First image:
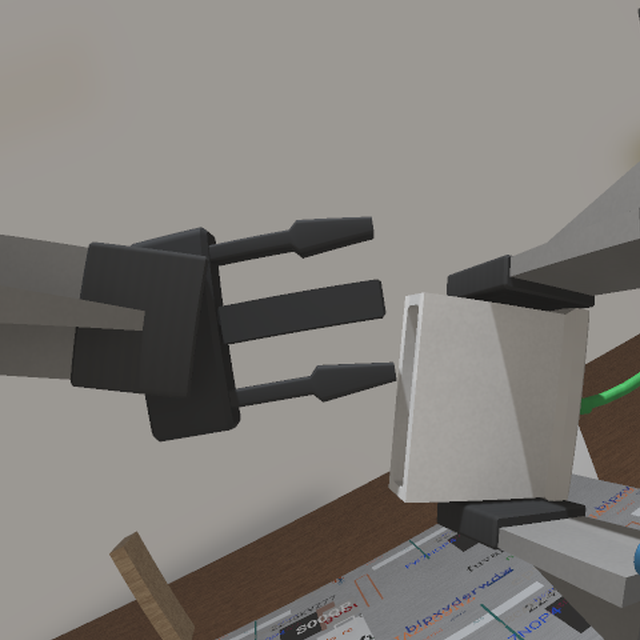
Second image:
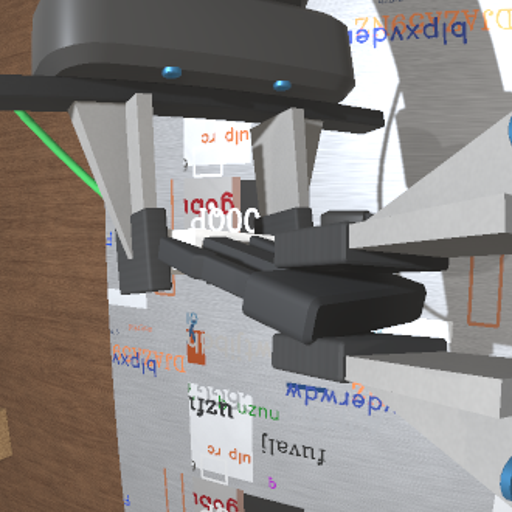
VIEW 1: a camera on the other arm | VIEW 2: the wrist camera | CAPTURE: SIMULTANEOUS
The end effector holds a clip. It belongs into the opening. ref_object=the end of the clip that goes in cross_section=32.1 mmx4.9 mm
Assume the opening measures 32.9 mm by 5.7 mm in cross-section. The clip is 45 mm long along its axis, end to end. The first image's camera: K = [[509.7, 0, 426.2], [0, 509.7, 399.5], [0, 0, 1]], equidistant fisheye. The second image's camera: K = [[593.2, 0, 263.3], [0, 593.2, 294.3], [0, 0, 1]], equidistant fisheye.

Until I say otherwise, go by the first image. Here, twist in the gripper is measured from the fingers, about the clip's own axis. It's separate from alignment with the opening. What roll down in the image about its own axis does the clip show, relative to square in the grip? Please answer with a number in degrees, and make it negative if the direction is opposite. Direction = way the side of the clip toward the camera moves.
-6
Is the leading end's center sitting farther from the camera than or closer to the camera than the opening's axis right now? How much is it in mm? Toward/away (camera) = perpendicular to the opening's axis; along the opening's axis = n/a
closer, 1 mm
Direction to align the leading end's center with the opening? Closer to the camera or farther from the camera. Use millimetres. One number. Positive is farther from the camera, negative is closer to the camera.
1
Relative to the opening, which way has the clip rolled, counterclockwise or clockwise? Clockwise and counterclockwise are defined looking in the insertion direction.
counterclockwise
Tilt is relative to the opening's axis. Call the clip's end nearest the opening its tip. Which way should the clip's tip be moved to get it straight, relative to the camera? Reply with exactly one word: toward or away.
away
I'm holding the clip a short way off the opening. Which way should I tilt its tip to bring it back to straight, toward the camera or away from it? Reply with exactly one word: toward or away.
away
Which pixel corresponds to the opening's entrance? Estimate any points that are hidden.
x=405, y=396
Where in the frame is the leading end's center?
x=383, y=298
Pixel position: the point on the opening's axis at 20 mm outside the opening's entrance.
x=293, y=390
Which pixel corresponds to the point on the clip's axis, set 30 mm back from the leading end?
x=216, y=327
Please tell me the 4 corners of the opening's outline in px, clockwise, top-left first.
x=407, y=305, x=419, y=304, x=402, y=489, x=392, y=480
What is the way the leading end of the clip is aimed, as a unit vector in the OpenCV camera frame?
[0.98, -0.16, 0.11]
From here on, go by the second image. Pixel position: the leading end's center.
x=212, y=247
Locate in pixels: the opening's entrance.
x=262, y=254
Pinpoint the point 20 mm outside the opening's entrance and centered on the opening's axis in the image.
x=311, y=255
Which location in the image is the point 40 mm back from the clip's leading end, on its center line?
x=356, y=304
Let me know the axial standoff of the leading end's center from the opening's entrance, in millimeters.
6 mm
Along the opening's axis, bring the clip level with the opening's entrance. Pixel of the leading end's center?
x=200, y=247
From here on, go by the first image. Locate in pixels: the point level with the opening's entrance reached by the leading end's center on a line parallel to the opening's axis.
x=414, y=302
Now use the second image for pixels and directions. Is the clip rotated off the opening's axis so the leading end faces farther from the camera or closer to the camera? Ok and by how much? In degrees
closer, 14°
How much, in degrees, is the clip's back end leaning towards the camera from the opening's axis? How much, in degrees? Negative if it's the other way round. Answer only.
-14
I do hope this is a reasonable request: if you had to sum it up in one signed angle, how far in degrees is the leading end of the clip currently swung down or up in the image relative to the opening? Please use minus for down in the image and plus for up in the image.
+15°
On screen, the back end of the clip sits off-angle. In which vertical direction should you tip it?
Up
